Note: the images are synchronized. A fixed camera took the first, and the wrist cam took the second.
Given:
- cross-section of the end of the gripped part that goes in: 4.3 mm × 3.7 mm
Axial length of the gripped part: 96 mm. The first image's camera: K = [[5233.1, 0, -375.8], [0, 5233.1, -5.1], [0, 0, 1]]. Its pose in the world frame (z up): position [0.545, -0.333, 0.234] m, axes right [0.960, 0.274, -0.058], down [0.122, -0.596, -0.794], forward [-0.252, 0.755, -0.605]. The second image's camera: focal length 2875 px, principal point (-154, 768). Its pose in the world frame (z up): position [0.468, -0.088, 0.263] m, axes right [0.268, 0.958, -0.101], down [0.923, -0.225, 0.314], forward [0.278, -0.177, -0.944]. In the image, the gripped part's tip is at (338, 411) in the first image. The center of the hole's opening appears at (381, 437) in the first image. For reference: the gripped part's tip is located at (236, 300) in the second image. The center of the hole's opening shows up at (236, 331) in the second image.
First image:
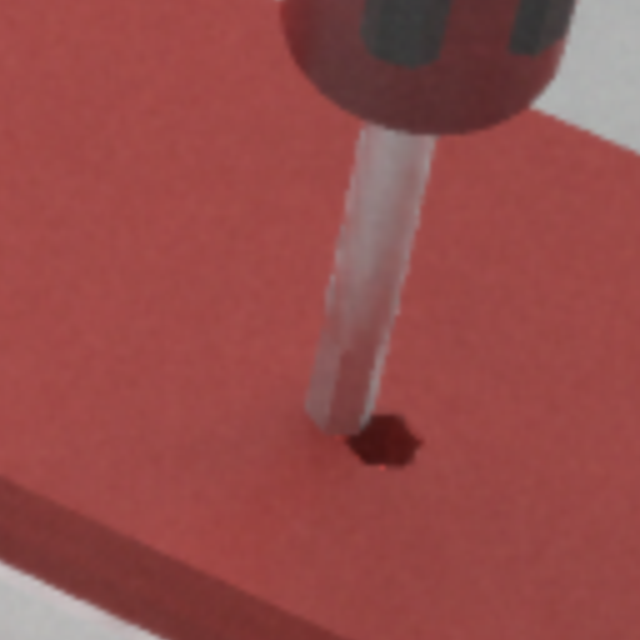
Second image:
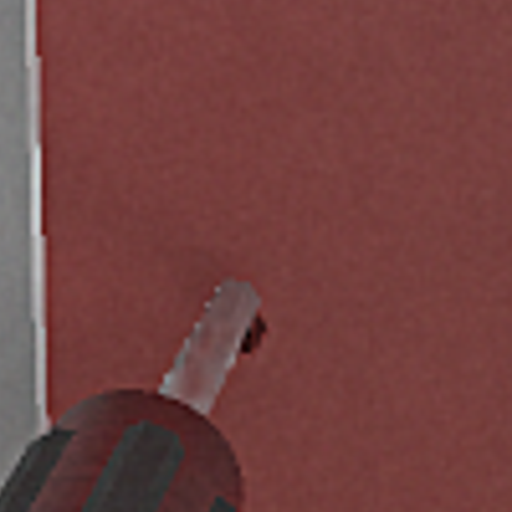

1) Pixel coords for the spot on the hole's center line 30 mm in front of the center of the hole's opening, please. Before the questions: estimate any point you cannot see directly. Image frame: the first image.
(482, 86)
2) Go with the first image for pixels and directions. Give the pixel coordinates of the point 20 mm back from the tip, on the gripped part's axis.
(378, 228)
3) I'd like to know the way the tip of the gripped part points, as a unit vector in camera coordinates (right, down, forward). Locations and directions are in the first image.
[-0.01, 0.60, 0.80]
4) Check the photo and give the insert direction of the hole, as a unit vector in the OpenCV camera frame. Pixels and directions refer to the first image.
[-0.10, 0.74, 0.67]
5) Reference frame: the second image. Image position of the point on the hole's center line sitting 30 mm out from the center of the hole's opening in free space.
(247, 465)
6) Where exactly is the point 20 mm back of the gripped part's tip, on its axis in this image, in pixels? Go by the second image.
(191, 386)
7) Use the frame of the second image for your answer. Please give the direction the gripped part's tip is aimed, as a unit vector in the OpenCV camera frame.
[0.29, -0.48, 0.83]
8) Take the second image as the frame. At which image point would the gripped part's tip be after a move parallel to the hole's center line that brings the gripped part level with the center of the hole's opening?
(236, 298)
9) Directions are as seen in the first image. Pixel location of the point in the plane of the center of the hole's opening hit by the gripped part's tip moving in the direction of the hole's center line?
(337, 416)
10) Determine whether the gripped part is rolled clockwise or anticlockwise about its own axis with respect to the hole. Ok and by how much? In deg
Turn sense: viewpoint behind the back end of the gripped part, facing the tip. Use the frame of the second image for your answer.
0°
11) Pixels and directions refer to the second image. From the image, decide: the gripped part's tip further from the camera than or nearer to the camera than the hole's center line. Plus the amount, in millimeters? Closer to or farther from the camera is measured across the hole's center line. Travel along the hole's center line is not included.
3.0 mm nearer
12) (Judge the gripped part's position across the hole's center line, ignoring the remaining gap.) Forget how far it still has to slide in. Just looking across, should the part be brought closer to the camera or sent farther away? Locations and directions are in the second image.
farther away
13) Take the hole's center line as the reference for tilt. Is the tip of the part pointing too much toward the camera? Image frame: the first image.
No
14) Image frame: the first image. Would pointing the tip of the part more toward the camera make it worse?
No
